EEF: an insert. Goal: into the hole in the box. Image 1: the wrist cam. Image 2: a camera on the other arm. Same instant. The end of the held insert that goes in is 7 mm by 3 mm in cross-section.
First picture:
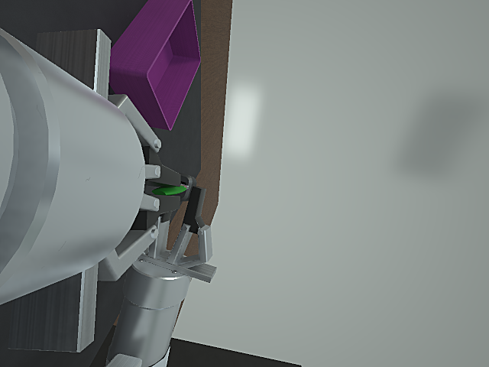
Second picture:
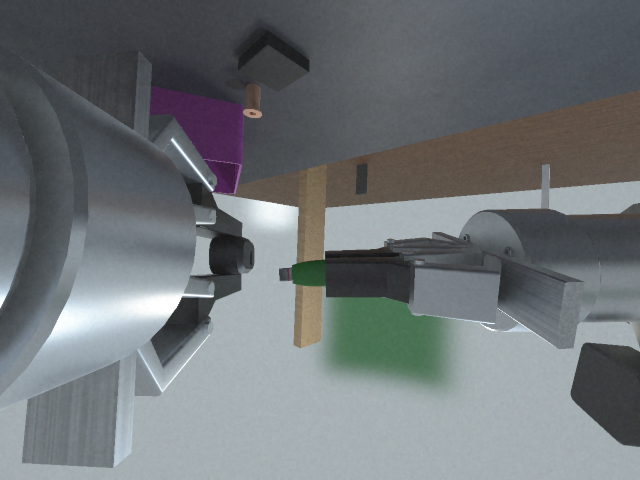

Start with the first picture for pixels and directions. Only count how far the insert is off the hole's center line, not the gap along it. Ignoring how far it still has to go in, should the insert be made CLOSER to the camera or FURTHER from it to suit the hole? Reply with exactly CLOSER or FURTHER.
FURTHER
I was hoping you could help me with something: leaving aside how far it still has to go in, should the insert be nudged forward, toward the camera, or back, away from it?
back
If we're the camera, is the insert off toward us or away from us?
toward us
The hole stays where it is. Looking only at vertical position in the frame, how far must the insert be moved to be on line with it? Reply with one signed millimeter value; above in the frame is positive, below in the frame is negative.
+2.1 mm
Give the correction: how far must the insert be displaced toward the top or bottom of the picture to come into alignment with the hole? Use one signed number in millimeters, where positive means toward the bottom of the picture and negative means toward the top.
-2.1 mm
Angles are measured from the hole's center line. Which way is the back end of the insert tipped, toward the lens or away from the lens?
Away from the lens
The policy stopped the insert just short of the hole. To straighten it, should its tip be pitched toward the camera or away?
Its tip should be pitched away from the camera.
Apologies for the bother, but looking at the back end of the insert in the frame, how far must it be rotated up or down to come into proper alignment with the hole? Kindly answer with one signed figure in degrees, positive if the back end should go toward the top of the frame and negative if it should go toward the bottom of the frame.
+11.1°
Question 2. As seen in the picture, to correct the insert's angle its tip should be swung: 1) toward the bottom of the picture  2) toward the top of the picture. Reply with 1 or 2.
1
